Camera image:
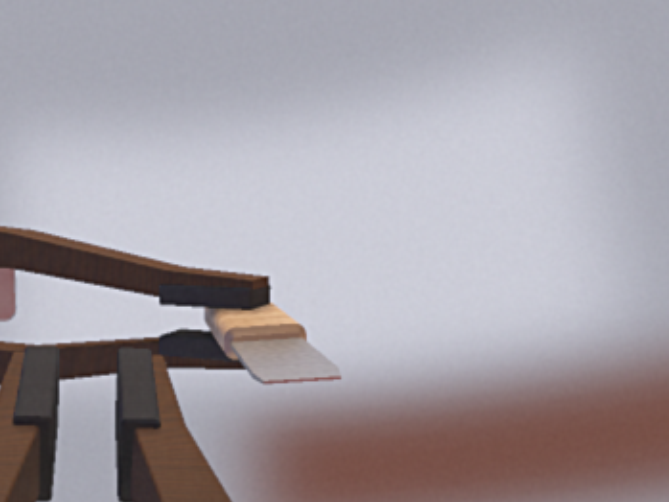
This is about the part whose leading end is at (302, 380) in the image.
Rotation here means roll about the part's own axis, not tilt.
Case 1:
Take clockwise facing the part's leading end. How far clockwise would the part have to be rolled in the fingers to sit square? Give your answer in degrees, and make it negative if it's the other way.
+3
